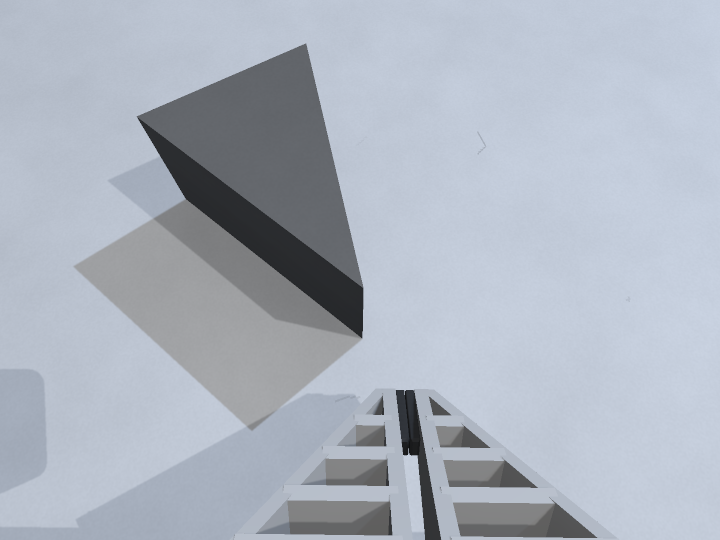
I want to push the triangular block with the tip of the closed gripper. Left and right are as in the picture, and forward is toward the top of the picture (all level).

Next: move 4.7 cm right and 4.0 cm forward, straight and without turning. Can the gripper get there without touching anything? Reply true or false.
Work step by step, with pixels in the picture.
Path of the gripper's tip: (404, 396) to (578, 239)
Height above the table: 2.7 cm to 2.7 cm
Nothing is in the way.
Answer: true

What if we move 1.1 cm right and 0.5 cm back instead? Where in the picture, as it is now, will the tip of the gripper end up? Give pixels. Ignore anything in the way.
(456, 421)

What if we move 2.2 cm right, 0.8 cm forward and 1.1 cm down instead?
(488, 373)

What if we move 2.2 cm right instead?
(501, 396)

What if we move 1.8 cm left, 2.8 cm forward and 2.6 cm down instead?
(331, 314)
